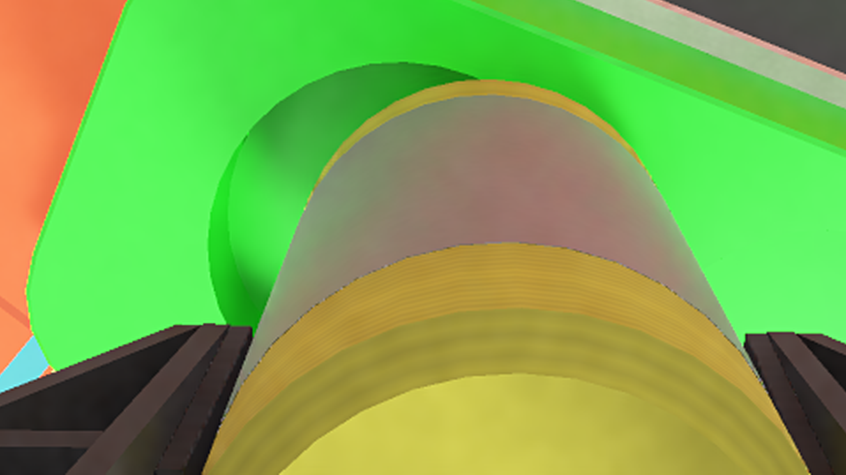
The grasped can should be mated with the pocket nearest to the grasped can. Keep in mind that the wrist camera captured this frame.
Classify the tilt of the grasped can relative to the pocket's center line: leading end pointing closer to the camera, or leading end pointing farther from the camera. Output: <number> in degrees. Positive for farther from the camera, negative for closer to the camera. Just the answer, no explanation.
+2
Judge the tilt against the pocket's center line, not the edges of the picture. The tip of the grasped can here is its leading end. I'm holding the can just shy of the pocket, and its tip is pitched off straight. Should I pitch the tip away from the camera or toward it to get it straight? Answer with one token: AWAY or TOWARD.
TOWARD
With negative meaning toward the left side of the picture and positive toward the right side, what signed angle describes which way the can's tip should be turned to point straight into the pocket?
+2°
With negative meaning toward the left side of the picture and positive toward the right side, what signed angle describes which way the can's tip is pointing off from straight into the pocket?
-2°
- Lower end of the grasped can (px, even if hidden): [484, 256]
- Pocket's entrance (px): [400, 250]
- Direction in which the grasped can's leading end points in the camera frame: [-0.05, -0.12, 0.99]
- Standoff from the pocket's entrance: 1 mm
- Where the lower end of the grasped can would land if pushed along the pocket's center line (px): [484, 251]
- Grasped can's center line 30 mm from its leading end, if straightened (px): [476, 427]
